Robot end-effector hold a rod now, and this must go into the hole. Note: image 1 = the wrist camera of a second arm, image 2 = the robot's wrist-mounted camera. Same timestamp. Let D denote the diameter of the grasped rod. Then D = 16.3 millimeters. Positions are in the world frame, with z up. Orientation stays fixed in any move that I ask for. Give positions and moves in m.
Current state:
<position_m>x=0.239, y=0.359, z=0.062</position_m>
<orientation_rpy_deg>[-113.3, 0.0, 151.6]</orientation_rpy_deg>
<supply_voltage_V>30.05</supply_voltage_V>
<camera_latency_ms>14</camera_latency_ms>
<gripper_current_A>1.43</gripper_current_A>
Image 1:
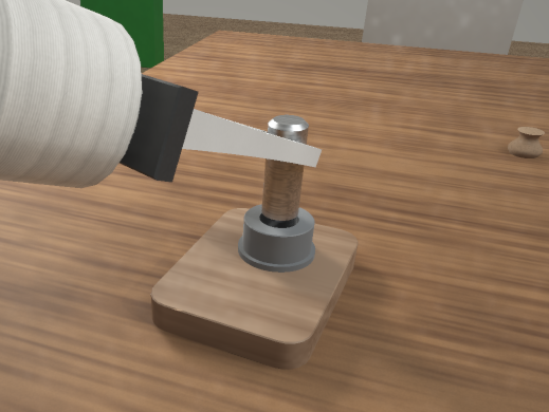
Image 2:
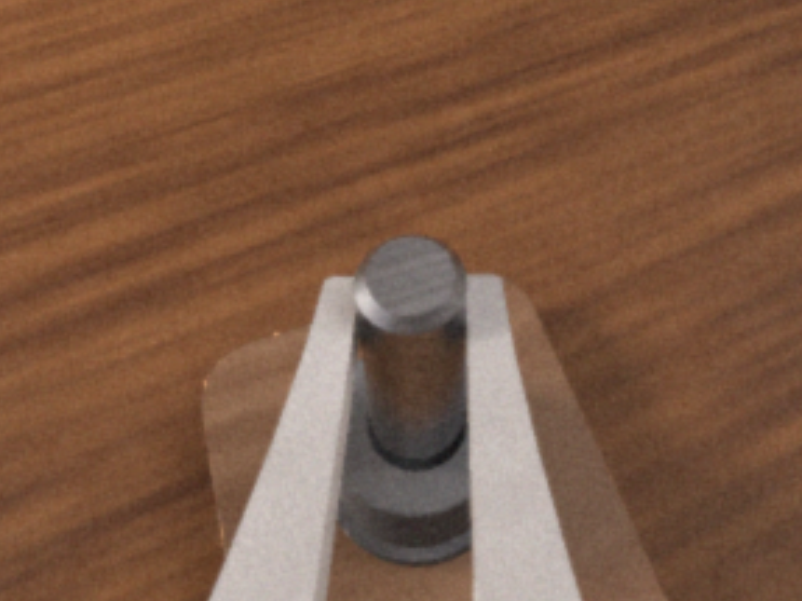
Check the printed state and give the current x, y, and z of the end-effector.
x=0.239, y=0.359, z=0.062
